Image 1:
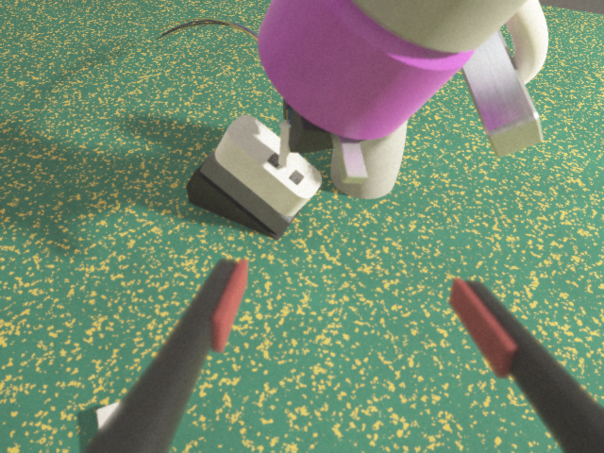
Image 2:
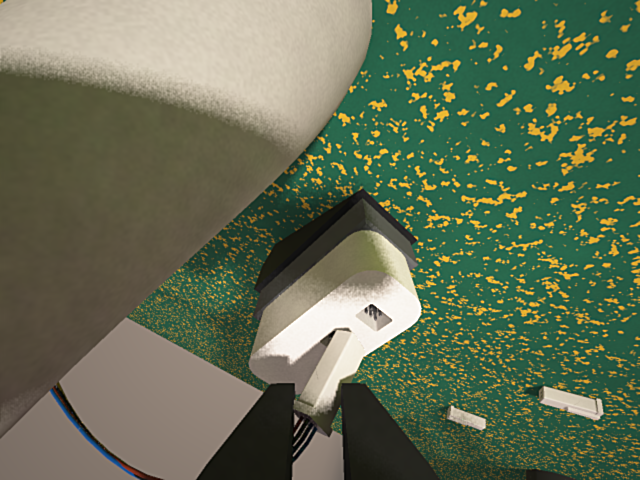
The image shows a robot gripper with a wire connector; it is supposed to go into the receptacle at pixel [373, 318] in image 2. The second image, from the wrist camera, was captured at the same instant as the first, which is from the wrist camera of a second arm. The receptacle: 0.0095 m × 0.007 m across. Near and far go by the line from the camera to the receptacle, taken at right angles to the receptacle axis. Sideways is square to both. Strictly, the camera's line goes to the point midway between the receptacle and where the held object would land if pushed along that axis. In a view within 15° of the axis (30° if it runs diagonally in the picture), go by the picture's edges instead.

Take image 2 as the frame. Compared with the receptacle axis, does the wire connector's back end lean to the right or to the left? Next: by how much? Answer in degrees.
left, 28 degrees
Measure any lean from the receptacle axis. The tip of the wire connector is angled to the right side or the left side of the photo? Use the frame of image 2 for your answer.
It is angled to the right side.
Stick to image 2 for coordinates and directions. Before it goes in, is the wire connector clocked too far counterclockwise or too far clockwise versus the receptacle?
clockwise
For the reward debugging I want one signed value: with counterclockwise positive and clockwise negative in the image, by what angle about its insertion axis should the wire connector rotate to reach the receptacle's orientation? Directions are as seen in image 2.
20°
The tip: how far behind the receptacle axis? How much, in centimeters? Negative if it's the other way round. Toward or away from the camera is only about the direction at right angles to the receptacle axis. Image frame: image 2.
0.51
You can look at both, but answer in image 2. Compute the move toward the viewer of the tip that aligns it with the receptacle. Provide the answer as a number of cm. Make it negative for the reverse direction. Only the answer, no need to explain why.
0.51
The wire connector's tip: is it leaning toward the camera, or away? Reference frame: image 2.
toward
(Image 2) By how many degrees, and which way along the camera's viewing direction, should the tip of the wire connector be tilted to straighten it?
13° away from the camera
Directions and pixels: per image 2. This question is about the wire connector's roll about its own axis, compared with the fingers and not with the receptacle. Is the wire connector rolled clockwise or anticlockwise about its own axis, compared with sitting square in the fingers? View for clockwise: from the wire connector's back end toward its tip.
anticlockwise
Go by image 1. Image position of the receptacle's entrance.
[296, 177]
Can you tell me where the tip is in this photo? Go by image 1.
[287, 163]
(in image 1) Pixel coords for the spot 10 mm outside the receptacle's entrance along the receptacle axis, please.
[304, 167]
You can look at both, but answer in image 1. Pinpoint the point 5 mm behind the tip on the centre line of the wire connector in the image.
[288, 155]
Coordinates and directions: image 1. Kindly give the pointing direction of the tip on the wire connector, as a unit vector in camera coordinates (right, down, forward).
[-0.09, 0.80, 0.59]
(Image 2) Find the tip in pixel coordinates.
[351, 340]
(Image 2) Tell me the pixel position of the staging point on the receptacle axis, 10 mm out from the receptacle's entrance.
[377, 345]
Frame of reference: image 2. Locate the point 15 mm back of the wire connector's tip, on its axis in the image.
[327, 386]
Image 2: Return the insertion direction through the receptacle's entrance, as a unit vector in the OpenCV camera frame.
[0.06, -0.49, 0.87]
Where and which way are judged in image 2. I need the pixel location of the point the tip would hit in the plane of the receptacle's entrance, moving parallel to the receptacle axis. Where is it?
[351, 331]
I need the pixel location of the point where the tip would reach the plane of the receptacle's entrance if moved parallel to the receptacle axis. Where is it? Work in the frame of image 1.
[285, 166]
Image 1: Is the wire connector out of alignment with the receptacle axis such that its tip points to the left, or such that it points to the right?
right
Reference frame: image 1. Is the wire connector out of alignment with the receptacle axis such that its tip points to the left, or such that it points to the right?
right
